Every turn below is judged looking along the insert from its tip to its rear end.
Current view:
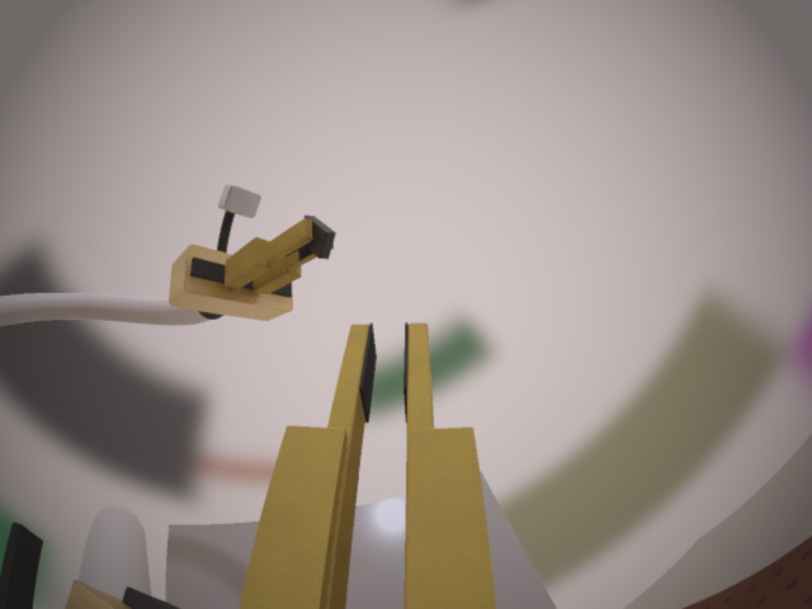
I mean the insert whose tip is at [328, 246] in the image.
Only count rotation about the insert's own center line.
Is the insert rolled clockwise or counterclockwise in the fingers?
counterclockwise
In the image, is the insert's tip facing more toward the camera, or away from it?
toward
